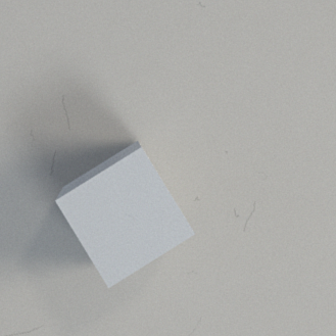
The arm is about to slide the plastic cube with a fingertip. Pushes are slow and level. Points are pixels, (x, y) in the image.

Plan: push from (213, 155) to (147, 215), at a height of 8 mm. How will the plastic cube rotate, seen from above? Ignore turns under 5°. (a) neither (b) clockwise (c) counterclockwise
b
